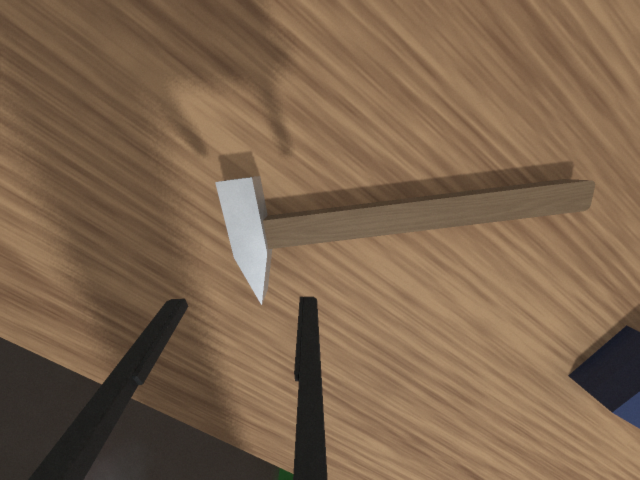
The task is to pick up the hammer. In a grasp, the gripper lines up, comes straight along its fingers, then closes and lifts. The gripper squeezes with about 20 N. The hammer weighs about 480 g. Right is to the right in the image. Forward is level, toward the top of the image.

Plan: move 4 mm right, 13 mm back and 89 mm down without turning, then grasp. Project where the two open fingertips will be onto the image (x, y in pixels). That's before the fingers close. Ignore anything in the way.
(249, 258) and (311, 257)

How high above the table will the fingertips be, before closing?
9 mm

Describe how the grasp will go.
A finger hits the hammer on the way in.
